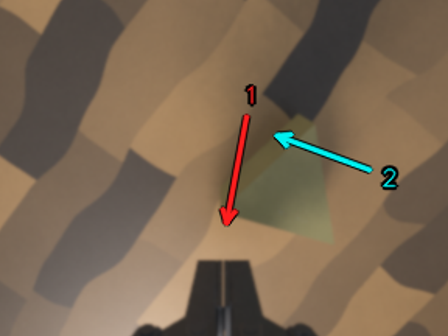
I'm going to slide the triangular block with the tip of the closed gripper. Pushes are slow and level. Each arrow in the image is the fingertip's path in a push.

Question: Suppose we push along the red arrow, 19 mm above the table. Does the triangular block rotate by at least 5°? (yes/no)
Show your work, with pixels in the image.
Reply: The push goes from (246, 116) to (226, 222).
In the image, it goes mostly down.
The center of mass is at (283, 183).
The push's line passes left of the center of mass.
Pushing down, left of the center of mass, turns it counterclockwise.
Answer: yes
